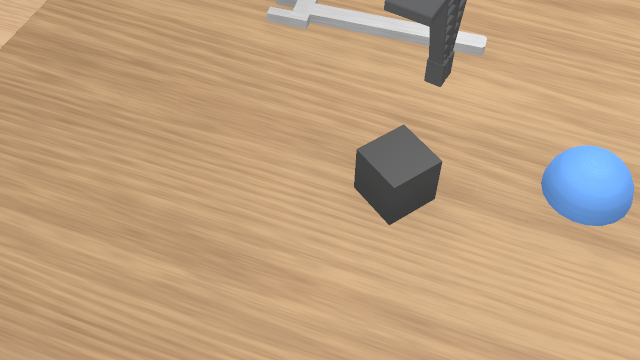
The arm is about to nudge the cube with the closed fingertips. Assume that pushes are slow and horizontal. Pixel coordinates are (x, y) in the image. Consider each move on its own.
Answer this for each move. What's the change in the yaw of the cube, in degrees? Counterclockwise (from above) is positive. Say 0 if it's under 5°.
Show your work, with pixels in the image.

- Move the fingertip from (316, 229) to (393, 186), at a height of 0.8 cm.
Center of mass: (396, 174)
The line of the push goes through the center of mass.
That leaves almost no lever to turn it.
Answer: 0

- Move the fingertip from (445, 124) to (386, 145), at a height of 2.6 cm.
Center of mass: (396, 174)
Looking along the push, its line passes 1.9 cm right of the center of mass.
Pushing on the right turns it counterclockwise.
Answer: 37

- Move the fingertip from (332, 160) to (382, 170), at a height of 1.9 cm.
Center of mass: (396, 174)
The line of the push goes through the center of mass.
The fingertip meets that side 32° from head-on, so it slides along it, and the force ends up right of the center of mass.
That turns it counterclockwise.
Answer: 6

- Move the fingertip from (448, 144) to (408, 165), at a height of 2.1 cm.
Center of mass: (396, 174)
The line of the push goes through the center of mass.
That leaves almost no lever to turn it.
Answer: 0

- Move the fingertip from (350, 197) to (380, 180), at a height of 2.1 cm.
Center of mass: (396, 174)
The line of the push goes through the center of mass.
That leaves almost no lever to turn it.
Answer: 0
